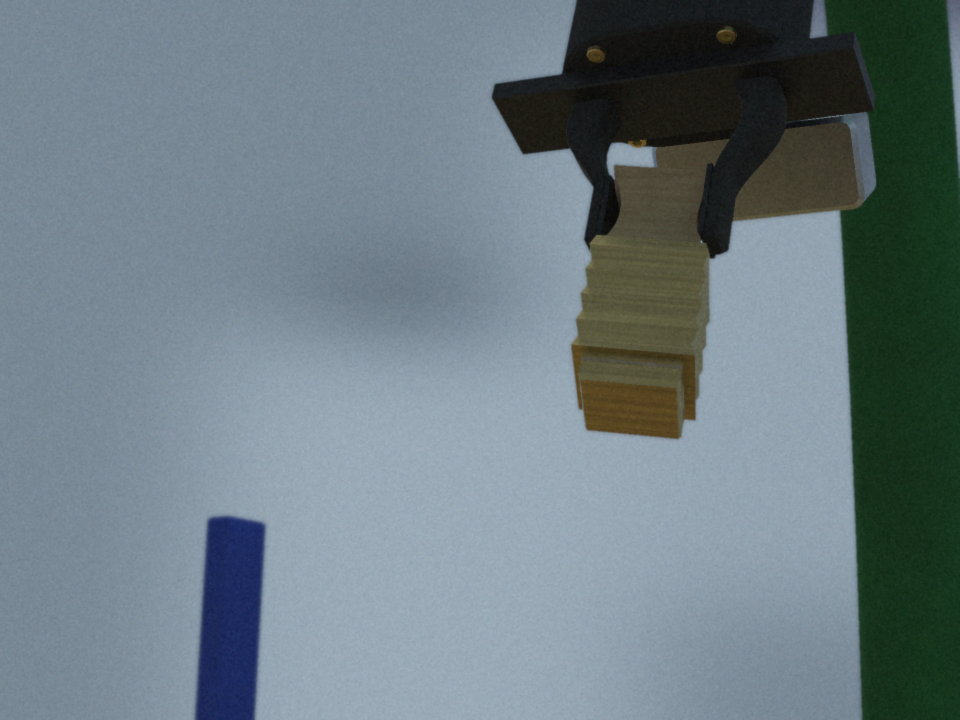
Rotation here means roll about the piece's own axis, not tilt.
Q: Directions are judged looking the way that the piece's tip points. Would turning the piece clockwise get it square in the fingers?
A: Yes
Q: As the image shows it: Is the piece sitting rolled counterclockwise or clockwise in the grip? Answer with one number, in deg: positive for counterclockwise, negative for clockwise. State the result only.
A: -16
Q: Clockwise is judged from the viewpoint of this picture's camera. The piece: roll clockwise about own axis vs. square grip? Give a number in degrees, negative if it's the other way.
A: 16
